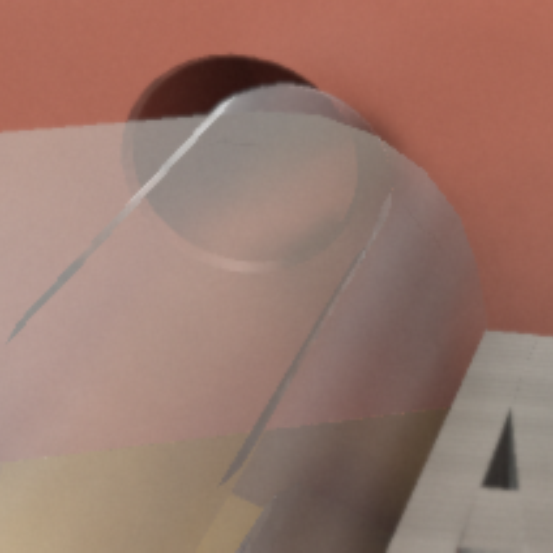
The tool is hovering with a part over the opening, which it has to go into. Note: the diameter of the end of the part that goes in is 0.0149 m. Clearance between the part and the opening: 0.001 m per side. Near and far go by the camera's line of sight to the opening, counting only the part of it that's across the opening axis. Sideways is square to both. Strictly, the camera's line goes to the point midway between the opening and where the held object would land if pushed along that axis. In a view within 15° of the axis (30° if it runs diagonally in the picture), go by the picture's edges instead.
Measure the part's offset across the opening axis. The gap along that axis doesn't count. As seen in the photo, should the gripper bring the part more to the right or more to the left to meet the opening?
It should bring it more to the left.
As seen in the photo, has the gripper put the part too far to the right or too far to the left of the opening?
It has put it too far to the right.
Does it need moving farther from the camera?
Yes.
